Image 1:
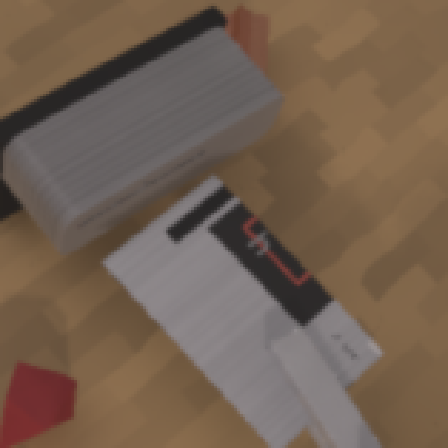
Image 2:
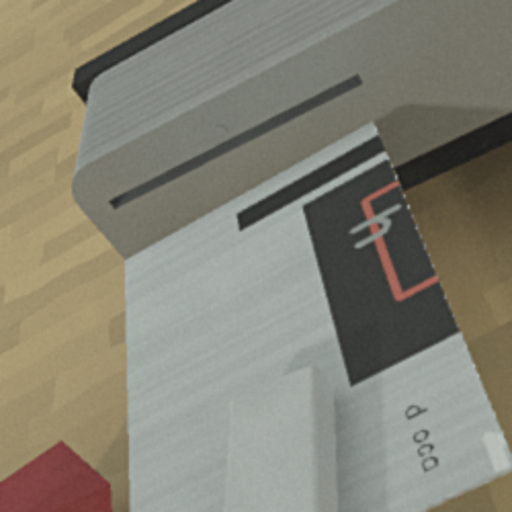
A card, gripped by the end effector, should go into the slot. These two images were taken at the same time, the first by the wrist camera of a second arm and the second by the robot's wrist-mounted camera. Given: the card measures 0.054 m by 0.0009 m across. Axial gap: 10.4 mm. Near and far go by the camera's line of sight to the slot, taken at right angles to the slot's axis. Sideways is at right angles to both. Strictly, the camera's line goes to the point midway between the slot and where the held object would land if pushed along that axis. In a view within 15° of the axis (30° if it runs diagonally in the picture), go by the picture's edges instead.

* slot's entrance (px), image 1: (142, 188)
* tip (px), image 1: (159, 217)
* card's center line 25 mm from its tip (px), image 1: (209, 269)
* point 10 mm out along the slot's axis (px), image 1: (160, 210)
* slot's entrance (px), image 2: (231, 144)
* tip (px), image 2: (246, 194)
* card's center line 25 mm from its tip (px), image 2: (261, 272)
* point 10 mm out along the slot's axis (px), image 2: (231, 174)
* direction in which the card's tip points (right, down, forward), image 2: [-0.14, -0.62, 0.77]
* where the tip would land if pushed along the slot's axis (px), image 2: (245, 163)
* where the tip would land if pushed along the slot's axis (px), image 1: (141, 194)
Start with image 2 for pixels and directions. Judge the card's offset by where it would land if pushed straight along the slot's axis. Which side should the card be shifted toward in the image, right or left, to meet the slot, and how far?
Left, 2.7 mm
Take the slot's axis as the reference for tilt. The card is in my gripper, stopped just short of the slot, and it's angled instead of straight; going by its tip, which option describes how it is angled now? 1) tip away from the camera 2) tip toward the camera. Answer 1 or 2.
1
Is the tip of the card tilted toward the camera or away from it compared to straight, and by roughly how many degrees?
Away from the camera, 3.5°
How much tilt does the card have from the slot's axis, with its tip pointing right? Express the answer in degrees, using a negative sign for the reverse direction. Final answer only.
-5.0
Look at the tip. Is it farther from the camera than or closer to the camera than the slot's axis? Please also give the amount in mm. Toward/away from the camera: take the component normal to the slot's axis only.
4.2 mm farther
